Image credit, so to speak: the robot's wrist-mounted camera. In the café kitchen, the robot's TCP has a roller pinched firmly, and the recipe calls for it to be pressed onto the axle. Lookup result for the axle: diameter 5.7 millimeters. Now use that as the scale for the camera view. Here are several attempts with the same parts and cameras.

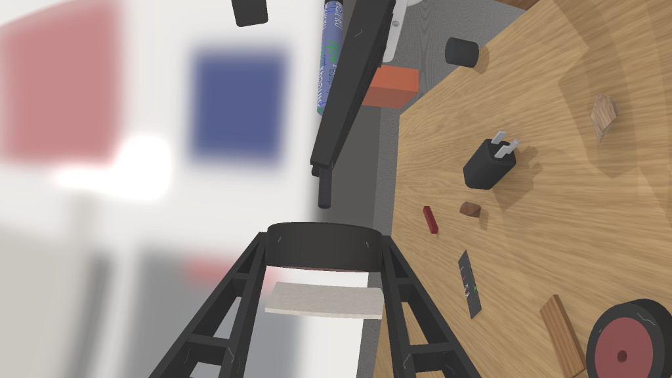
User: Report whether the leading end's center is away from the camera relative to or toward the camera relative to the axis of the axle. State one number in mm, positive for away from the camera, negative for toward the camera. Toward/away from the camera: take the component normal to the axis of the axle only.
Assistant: +1

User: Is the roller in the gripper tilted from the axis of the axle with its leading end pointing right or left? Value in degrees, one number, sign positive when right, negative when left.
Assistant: +1

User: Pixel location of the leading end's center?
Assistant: (324, 232)

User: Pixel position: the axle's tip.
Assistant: (324, 207)

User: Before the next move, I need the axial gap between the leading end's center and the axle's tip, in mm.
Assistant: 10

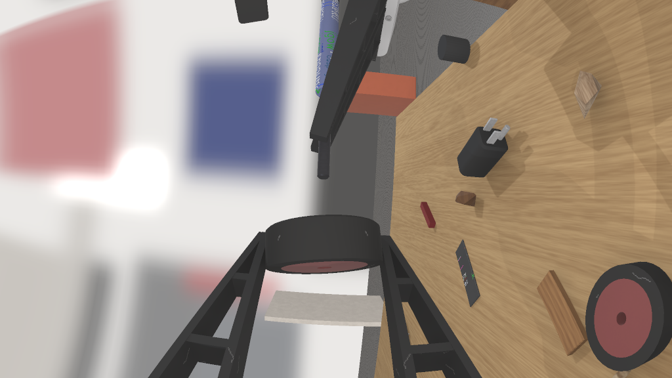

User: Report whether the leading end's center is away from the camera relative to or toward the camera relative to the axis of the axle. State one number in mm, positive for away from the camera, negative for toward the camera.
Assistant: -1

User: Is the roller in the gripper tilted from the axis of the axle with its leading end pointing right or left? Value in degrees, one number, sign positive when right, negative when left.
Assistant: -5

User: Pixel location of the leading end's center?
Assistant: (322, 230)

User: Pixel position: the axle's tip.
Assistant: (323, 177)

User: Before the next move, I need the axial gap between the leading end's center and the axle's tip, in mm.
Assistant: 25

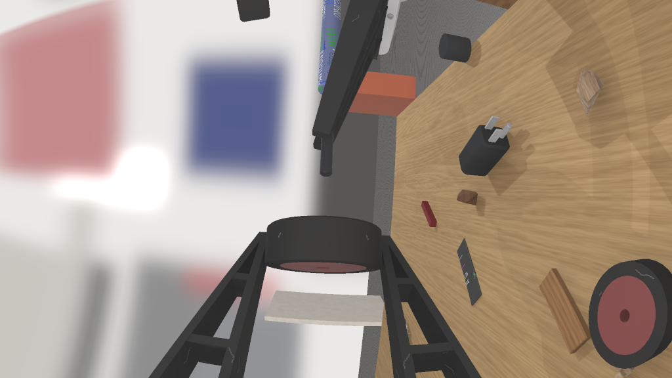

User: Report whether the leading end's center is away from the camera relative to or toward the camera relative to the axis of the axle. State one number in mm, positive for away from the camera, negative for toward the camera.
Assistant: 0

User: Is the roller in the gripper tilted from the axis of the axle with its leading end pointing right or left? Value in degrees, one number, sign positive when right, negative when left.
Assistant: 0

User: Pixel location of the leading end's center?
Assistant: (324, 230)

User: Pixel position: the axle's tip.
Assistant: (326, 174)

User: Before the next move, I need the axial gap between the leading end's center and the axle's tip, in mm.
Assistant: 26

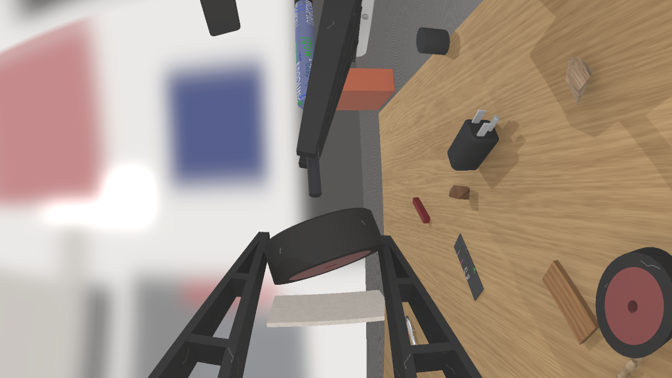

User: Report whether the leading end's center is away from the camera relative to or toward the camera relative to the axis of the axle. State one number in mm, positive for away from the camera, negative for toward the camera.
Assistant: +3

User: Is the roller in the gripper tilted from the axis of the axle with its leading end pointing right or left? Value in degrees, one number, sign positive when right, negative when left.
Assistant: -15

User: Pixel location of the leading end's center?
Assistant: (317, 231)

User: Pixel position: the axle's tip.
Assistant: (315, 195)

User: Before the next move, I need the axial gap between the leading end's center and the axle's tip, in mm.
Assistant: 15

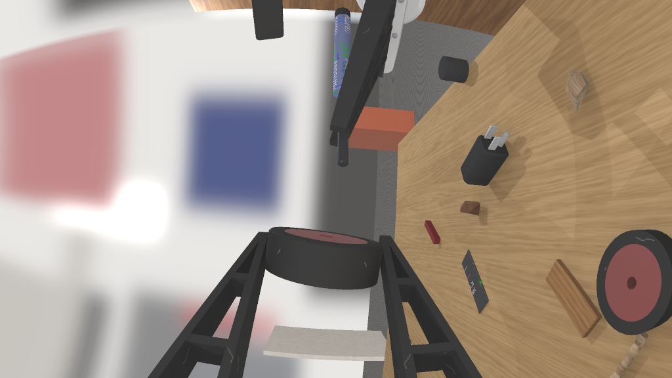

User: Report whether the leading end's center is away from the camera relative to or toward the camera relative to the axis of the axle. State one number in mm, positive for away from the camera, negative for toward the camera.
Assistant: -5

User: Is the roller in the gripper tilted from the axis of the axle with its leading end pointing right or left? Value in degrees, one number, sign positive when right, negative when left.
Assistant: +7

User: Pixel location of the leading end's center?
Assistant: (326, 236)

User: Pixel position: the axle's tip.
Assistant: (343, 164)

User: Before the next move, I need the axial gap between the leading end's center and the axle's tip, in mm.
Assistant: 39

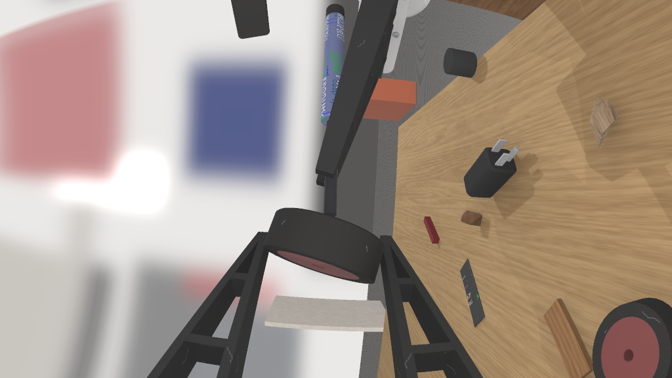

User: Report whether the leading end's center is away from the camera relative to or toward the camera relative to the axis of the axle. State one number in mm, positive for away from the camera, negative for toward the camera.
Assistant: 0

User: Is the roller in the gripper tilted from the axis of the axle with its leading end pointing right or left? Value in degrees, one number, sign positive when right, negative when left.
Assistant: +16

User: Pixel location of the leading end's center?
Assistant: (329, 230)

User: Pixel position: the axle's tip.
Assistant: (330, 215)

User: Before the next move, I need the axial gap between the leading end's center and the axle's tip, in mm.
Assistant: 7

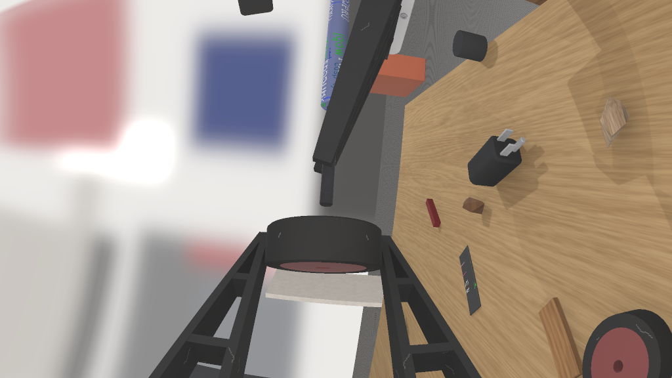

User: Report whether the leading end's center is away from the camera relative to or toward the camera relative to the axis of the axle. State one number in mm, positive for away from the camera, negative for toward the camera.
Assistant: +3

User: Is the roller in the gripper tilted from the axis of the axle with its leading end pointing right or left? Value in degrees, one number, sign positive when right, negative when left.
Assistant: -2

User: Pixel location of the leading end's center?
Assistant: (324, 230)

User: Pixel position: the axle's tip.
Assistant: (326, 205)

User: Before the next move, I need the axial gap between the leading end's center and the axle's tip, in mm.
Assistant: 10

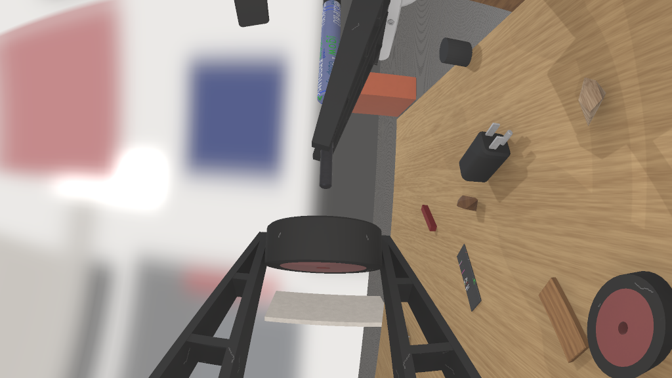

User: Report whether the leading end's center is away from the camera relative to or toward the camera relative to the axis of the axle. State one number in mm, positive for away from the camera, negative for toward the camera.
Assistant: -1

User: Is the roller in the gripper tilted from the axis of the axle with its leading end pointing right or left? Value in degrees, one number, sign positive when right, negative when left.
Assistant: 0

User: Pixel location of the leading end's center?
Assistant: (324, 230)

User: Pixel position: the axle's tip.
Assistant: (325, 187)

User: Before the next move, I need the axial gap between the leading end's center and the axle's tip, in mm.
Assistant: 20
